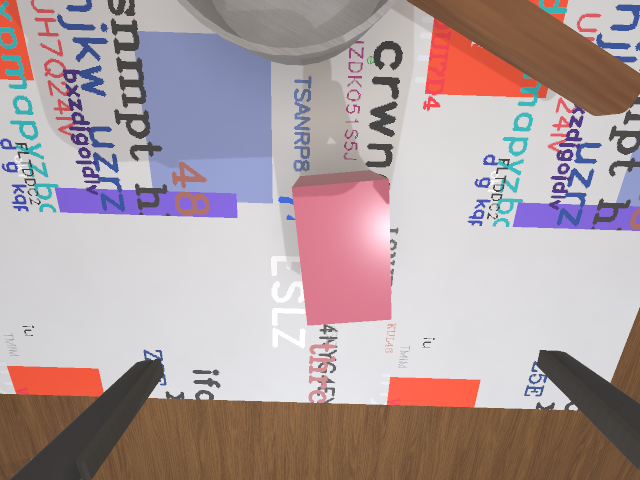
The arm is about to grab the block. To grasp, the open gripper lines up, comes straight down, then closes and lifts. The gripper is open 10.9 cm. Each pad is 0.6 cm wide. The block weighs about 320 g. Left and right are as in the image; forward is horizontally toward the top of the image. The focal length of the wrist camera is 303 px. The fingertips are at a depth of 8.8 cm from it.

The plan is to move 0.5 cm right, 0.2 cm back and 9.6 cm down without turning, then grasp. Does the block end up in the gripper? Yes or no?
No
